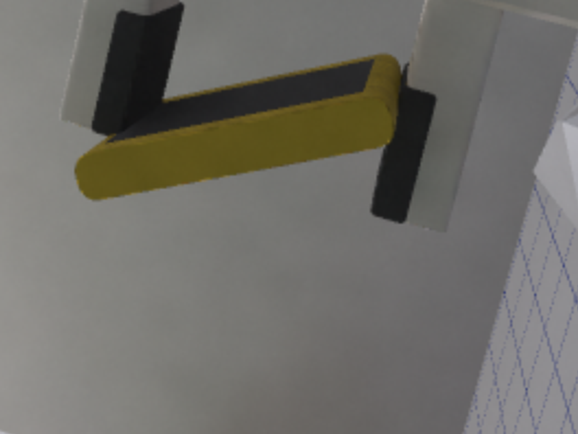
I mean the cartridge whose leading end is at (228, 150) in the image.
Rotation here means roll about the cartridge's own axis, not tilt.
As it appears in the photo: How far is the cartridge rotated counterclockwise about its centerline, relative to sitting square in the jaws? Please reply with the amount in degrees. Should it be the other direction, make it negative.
27.0

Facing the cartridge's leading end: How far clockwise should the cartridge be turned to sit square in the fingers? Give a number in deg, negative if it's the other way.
27.0
